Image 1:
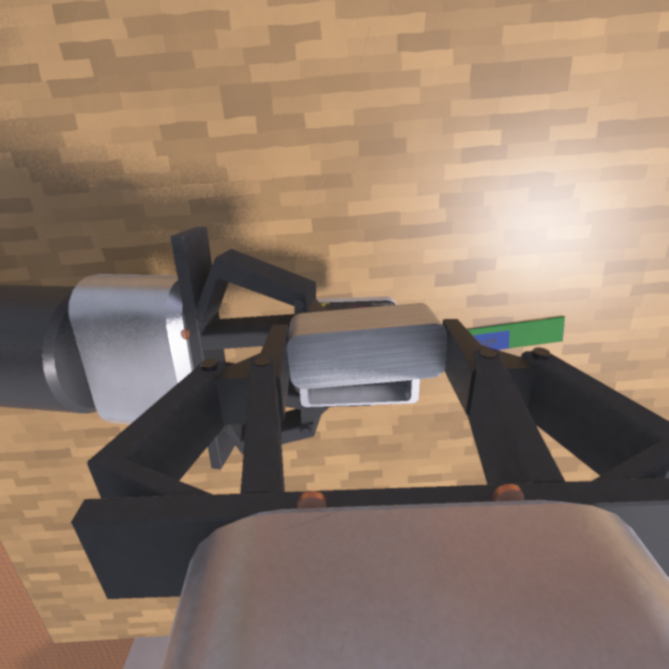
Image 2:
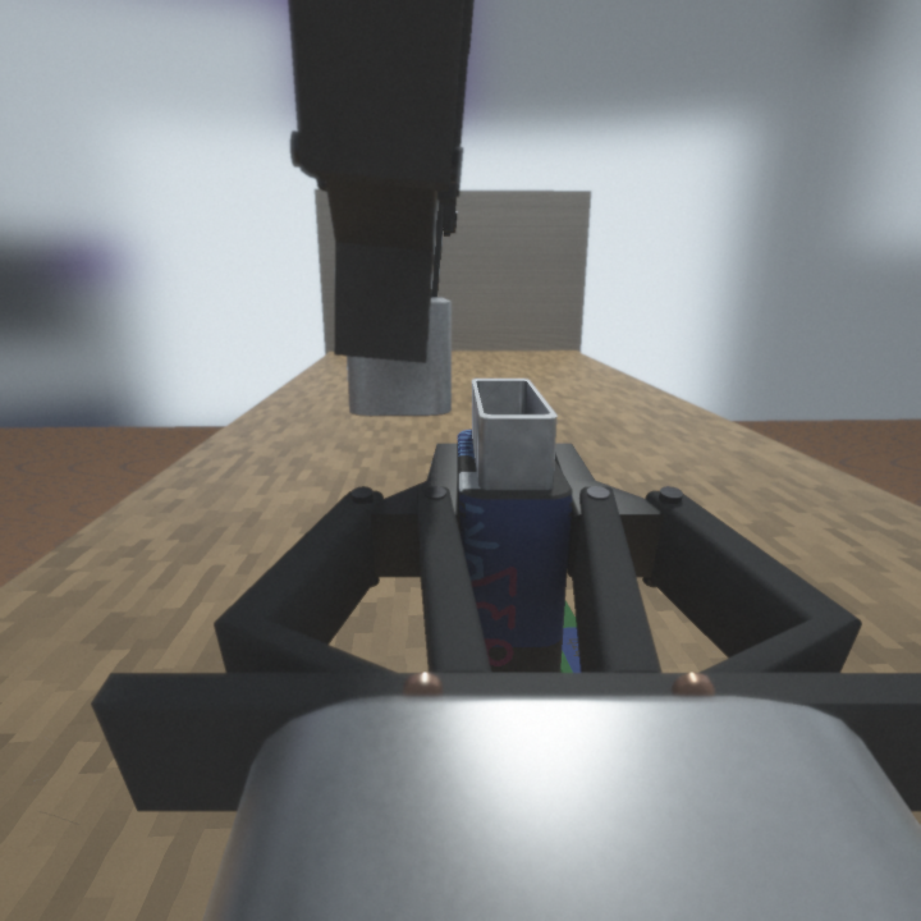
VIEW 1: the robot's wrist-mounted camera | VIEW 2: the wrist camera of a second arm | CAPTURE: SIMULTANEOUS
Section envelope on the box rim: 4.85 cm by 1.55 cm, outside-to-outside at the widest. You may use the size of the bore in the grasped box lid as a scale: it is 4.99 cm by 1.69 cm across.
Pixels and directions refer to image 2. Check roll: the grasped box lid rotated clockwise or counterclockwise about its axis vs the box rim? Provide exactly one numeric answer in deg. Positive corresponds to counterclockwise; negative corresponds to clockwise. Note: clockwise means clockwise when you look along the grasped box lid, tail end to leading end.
3
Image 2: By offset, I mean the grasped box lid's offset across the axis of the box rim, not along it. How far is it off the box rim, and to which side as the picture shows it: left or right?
24.7 mm to the left
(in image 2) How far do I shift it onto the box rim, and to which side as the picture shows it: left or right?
24.7 mm to the right
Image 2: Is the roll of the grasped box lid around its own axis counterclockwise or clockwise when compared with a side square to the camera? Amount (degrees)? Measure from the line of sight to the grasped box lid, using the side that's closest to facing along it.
Clockwise, 2°
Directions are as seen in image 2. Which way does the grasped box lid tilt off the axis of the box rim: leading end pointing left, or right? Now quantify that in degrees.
0°
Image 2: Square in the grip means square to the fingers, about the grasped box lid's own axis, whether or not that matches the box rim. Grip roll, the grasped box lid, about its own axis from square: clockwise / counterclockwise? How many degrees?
Counterclockwise, 3°
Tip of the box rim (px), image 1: [359, 388]
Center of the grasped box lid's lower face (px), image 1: [361, 333]
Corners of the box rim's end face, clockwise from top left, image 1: [299, 374], [420, 369], [418, 402], [301, 407]
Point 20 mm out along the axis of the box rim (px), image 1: [364, 416]
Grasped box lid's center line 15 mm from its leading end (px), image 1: [365, 349]
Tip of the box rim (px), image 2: [508, 395]
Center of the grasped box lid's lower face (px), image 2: [403, 392]
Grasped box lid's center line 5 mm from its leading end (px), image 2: [402, 371]
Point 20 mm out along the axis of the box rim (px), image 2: [510, 306]
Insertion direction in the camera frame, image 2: [0.00, 0.95, 0.31]
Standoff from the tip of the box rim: 0.4 mm
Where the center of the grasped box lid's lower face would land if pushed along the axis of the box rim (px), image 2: [403, 394]
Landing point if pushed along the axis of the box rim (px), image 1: [361, 332]
